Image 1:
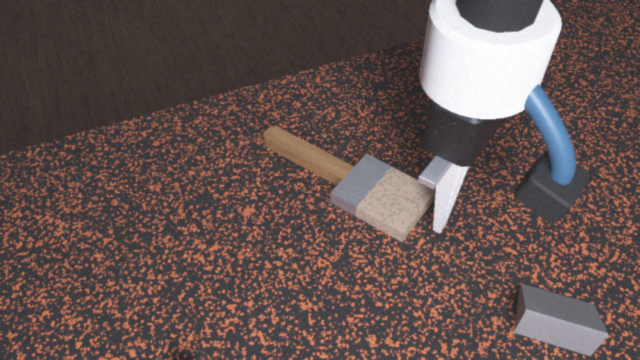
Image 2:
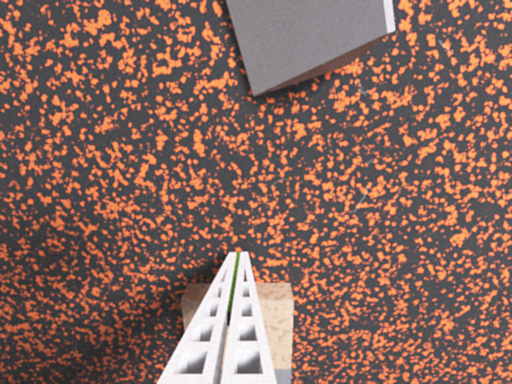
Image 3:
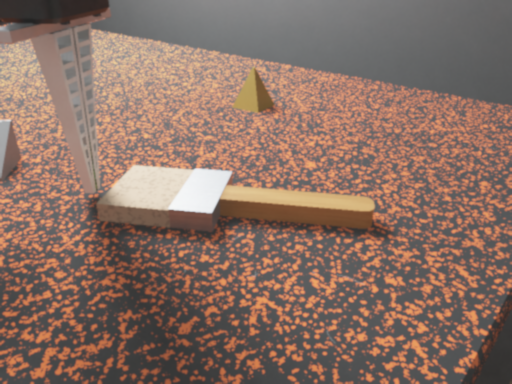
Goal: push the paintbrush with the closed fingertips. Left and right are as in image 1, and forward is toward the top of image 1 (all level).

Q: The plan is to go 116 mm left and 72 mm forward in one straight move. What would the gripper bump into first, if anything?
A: The paintbrush
